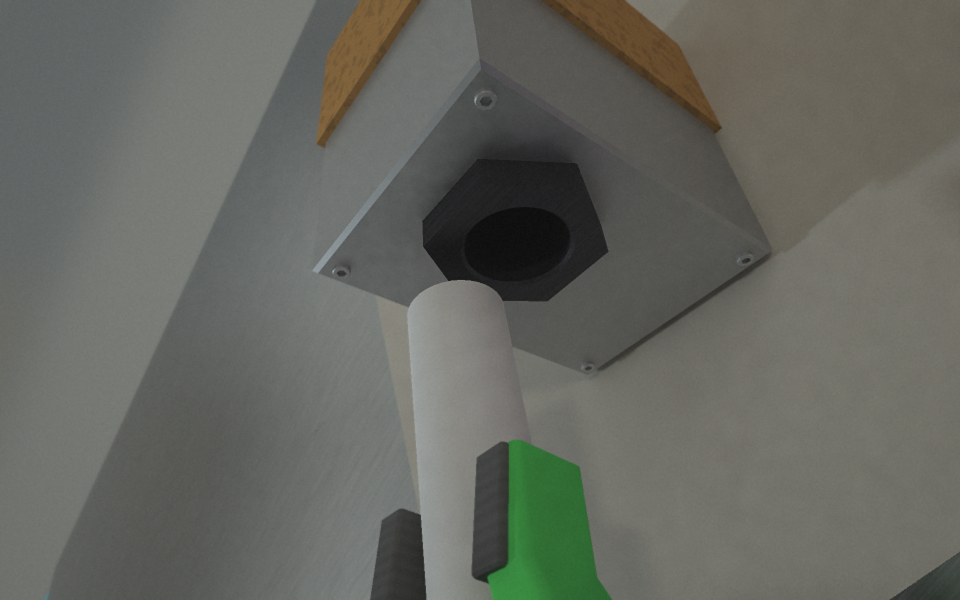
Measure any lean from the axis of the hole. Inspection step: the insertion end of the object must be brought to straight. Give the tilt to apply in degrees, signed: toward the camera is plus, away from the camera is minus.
3°
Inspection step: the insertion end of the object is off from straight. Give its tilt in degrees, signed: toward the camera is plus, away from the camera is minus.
-3°
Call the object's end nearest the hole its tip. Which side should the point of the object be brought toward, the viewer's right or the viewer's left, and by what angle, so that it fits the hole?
The viewer's right, 3°
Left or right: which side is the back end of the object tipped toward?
Right
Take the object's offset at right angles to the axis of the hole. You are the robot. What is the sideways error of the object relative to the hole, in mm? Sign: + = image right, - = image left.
-16.0 mm
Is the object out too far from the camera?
Yes
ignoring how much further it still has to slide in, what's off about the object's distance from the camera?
it's too far
